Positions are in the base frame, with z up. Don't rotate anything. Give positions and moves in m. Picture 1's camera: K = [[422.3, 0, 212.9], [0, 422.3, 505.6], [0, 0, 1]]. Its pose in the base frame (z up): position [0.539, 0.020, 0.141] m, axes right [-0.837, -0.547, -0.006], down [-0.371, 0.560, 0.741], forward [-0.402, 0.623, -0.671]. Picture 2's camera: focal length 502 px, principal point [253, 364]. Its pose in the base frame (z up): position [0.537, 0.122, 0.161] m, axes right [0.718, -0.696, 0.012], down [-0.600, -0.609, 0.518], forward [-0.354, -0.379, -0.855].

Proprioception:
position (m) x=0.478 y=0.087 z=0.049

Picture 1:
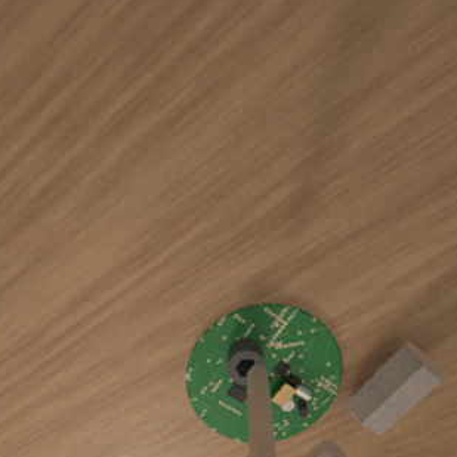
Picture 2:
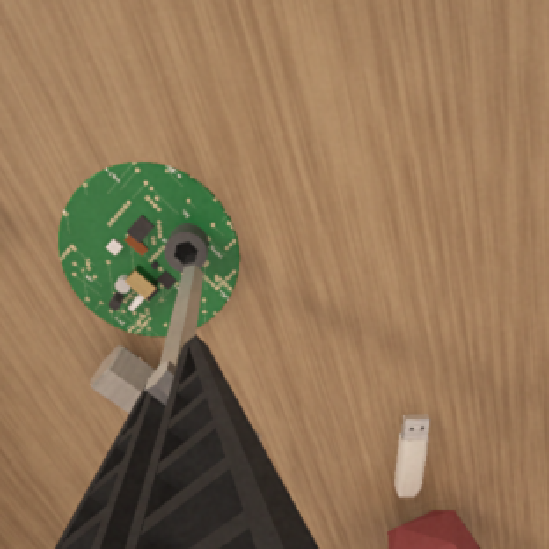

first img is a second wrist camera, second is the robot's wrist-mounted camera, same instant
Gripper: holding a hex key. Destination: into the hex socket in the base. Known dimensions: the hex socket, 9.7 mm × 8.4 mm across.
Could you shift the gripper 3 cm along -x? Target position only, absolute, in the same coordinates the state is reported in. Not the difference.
x=0.448 y=0.087 z=0.049
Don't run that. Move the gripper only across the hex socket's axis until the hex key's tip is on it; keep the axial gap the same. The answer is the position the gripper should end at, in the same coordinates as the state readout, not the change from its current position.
x=0.479 y=0.093 z=0.049
